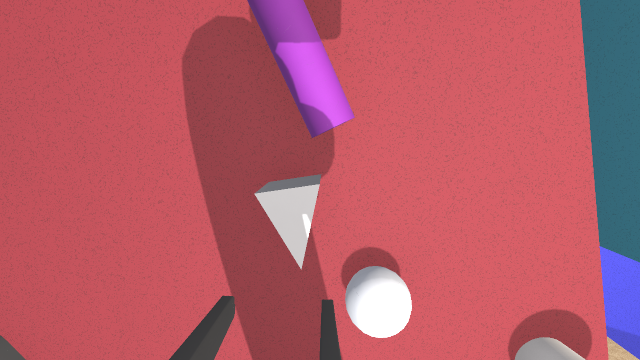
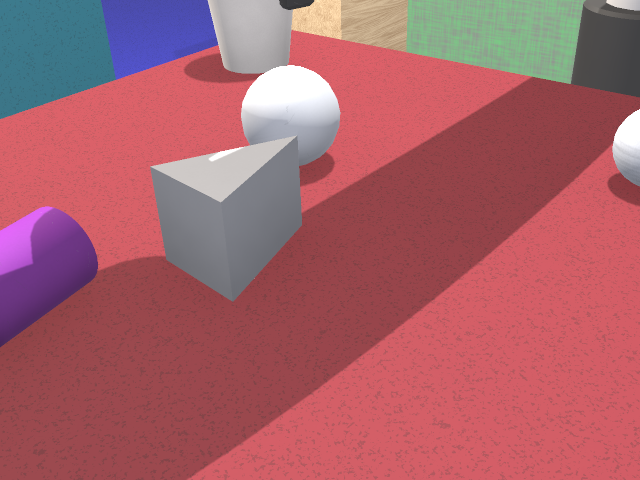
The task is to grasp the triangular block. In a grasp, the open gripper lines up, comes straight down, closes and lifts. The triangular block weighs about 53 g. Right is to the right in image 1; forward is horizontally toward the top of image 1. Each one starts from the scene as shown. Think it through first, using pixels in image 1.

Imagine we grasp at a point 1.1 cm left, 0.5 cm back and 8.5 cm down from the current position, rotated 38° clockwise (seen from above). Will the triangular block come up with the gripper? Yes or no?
Open fingertips: (265, 226) and (305, 257)
Their height above the table: 2.0 cm
Way in: clear.
The fingers overlap it by 2.4 cm from their tips.
Width at the pads: 1.3 cm
Once gripped, the pads press on it about 20° from head-on.
Weight: about 53 g
Center of mass: (295, 207), 3.6 cm horizontally from the middle of where it's gripped
The pads can hold that.
Answer: Yes

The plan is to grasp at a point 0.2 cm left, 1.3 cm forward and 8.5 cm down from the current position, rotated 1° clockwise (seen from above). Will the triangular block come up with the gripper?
Open fingertips: (269, 219) and (321, 221)
Their height above the table: 2.0 cm
Way in: clear.
The fingers overlap it by 2.4 cm from their tips.
Width at the pads: 2.7 cm
Once gripped, the pads press on it about 20° from head-on.
Weight: about 53 g
Center of mass: (295, 207), 1.1 cm horizontally from the middle of where it's gripped
The pads can hold that.
Answer: Yes

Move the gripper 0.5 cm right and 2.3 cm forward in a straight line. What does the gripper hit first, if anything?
Path of the gripper's tip: (278, 306) to (287, 261)
Height above the table: 10.5 cm to 10.5 cm
Nothing is in the way.
Answer: Nothing
